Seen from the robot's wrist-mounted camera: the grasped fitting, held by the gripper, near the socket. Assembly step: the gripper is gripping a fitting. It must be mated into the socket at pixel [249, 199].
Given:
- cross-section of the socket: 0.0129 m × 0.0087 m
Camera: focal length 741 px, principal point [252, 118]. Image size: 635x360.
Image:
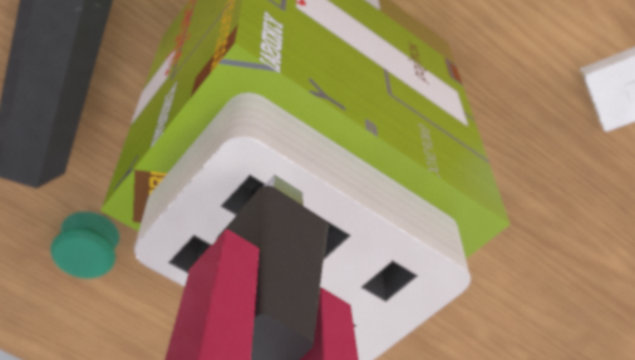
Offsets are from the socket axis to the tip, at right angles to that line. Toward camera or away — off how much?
10.8 mm toward the camera.

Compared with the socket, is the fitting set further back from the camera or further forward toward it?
Further forward

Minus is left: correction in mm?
-5.8 mm

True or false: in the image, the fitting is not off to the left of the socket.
True

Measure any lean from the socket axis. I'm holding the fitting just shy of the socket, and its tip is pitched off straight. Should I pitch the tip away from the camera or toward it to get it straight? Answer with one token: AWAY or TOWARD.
TOWARD
